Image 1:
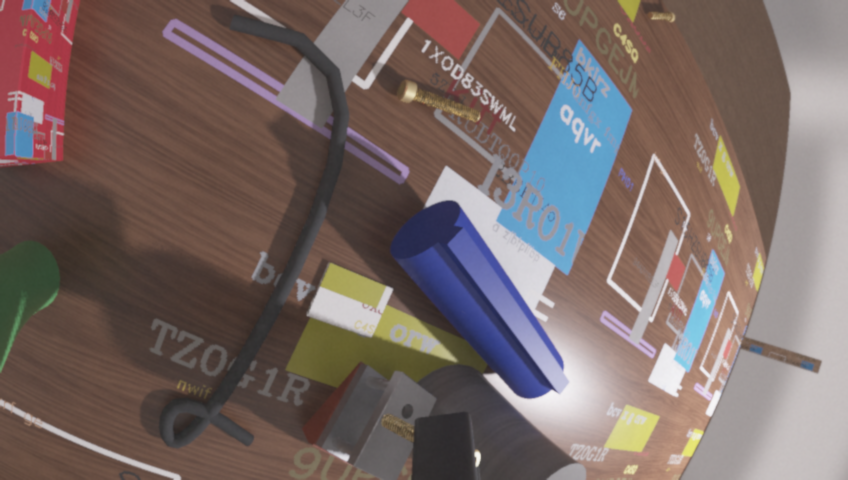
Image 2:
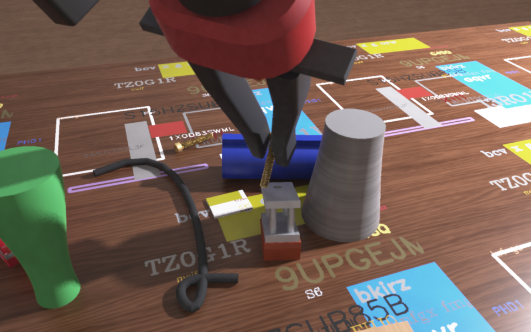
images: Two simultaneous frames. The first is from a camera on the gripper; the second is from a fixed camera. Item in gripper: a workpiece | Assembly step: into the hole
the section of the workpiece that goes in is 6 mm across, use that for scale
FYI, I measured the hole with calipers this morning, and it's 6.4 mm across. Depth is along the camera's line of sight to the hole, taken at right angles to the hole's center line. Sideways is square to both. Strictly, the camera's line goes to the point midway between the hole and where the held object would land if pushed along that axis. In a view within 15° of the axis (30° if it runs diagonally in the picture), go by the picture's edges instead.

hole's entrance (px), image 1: x=407, y=411
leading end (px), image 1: x=386, y=419
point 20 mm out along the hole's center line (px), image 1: x=442, y=421
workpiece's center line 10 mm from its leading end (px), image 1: x=405, y=430
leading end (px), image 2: x=263, y=186
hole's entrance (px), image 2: x=277, y=187
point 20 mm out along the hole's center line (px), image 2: x=277, y=161
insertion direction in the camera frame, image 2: [0.00, 0.97, 0.26]
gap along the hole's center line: 3.5 mm
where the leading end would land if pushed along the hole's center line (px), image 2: x=263, y=191
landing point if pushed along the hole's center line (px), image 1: x=380, y=418
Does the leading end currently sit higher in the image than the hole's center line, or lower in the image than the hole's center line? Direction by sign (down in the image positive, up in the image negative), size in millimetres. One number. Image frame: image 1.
5.9
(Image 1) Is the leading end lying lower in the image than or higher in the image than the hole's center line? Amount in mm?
lower, 5.9 mm
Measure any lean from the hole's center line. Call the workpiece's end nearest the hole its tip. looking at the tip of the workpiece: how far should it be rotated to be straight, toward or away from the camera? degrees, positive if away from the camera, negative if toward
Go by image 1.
+11°
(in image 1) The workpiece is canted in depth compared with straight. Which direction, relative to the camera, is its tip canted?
Toward the camera
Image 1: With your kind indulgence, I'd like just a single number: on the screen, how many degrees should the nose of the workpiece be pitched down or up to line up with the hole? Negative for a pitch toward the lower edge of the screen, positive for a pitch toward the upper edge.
-8°
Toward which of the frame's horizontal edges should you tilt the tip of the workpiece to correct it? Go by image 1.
Toward the bottom edge
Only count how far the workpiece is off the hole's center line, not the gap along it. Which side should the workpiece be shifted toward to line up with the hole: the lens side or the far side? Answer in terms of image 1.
the far side
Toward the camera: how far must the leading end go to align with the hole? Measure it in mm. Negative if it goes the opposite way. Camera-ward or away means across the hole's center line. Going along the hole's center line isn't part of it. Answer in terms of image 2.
-9.2
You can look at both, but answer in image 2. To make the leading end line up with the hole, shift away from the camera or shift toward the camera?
away
